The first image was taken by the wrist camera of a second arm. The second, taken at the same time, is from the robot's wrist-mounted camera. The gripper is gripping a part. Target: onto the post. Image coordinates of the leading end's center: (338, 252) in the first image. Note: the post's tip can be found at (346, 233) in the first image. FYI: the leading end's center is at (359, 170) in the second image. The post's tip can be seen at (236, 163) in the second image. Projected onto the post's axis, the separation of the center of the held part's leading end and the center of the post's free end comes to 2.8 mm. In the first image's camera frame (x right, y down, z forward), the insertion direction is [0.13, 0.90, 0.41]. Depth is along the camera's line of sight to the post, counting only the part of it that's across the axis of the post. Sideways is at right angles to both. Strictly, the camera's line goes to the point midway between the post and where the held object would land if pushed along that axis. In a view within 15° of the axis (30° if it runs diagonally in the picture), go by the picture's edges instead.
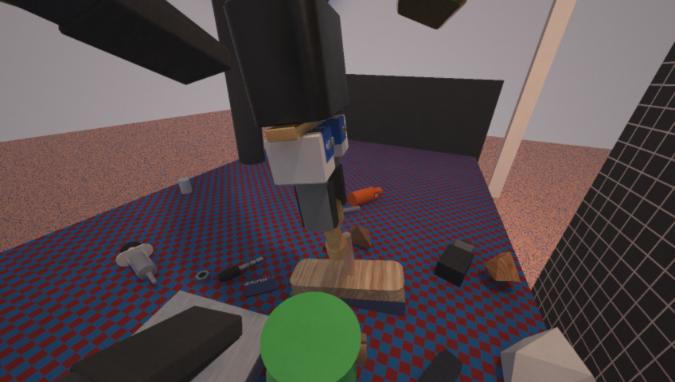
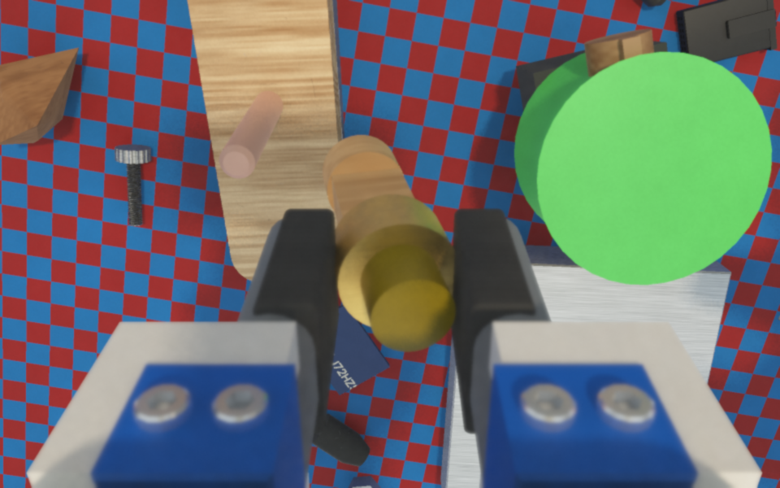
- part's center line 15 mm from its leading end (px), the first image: (335, 240)
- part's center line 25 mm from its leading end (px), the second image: (376, 215)
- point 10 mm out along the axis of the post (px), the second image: (227, 179)
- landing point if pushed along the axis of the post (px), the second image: (360, 165)
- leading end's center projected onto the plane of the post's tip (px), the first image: (339, 254)
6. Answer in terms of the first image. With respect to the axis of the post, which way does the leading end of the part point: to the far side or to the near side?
far side
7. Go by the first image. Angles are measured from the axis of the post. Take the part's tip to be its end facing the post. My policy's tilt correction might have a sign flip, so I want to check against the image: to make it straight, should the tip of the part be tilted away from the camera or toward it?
The tip should be tilted toward the camera.
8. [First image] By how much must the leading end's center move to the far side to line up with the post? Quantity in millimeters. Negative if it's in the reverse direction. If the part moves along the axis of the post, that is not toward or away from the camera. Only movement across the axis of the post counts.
+29.4
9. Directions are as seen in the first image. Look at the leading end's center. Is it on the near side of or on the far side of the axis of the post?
near side
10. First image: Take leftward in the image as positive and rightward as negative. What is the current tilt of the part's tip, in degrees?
-4°
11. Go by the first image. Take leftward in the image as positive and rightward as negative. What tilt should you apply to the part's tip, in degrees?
4°
